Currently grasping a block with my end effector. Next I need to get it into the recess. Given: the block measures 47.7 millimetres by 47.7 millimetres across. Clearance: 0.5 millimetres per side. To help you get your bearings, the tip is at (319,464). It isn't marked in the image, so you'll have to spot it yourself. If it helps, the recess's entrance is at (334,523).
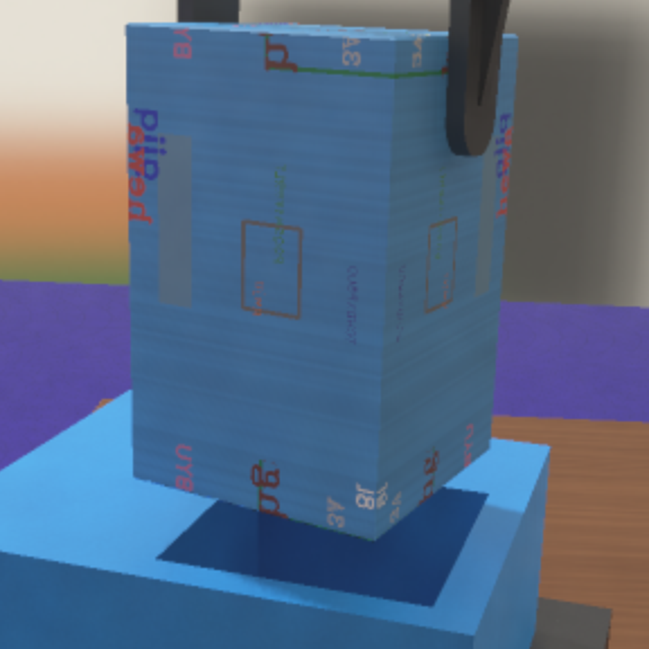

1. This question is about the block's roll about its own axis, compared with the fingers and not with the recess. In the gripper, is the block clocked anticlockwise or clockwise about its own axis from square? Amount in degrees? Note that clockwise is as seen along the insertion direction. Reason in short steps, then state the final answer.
Across its tip, its midline runs from (212,438) to (437,492)
Square in the fingers, that would run from (212,438) to (437,492)
So it's rolled about 0°
So: 0 deg
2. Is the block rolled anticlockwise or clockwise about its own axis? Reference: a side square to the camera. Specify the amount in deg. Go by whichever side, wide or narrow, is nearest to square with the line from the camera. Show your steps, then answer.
Across its tip, its midline runs from (212,438) to (437,492)
Square to the camera, that would run from (188,461) to (449,467)
So it's rolled about 30° clockwise
So: clockwise, 30 deg
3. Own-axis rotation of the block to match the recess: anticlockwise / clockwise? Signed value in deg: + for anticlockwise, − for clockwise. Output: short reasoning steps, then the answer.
Across its tip, its midline runs from (212,438) to (437,492)
Matched to the recess, that would run from (199,446) to (446,482)
So it's rolled about 12° clockwise
So: 12
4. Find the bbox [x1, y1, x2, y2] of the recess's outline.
[154, 459, 489, 607]
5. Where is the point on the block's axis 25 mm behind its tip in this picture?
(323,332)
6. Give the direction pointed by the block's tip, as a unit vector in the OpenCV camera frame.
[-0.04, 0.96, 0.27]
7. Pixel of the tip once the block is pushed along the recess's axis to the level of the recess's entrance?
(318,518)
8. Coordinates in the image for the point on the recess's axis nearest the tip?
(336,469)
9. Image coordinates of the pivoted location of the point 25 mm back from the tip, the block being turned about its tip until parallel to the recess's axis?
(323,332)
